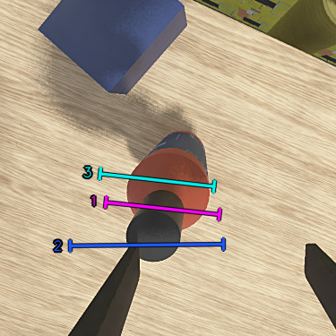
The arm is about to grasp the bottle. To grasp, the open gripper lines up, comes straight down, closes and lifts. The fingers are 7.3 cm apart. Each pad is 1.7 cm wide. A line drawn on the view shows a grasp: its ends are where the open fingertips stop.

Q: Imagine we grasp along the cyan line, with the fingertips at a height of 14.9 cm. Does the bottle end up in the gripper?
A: No
